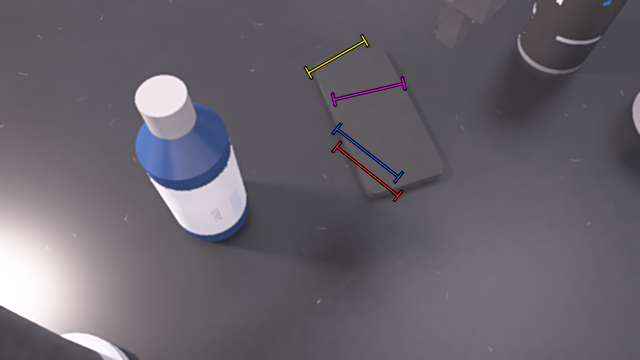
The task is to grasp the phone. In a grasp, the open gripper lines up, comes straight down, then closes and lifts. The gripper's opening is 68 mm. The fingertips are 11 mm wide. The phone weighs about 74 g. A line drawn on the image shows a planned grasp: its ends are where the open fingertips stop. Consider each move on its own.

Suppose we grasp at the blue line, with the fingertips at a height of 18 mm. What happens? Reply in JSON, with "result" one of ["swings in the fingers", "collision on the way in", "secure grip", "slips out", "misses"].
{"result": "misses"}

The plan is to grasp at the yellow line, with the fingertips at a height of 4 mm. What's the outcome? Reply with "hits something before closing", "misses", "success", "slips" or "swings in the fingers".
slips
